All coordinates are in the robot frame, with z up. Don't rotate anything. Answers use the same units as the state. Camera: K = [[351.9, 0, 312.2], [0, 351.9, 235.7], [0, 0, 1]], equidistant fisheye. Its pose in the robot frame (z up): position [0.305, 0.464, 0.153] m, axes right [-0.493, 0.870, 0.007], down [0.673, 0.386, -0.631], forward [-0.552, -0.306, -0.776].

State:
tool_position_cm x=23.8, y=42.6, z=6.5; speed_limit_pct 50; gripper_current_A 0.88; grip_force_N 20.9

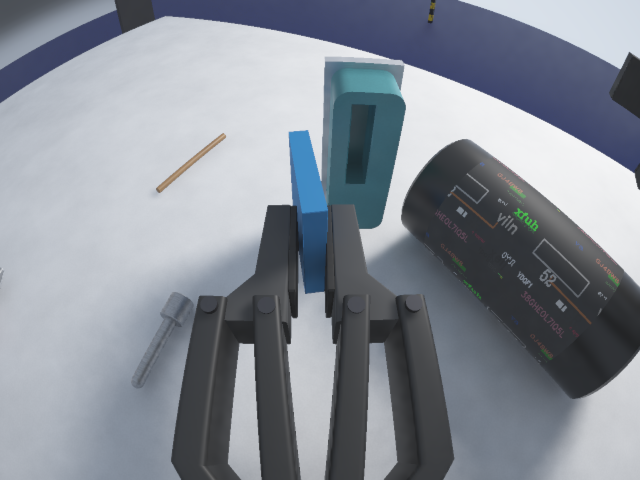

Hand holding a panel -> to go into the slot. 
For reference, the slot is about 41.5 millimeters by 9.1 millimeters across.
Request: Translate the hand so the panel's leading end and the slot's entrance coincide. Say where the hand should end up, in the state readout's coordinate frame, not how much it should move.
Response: x=21.1, y=43.9, z=6.5
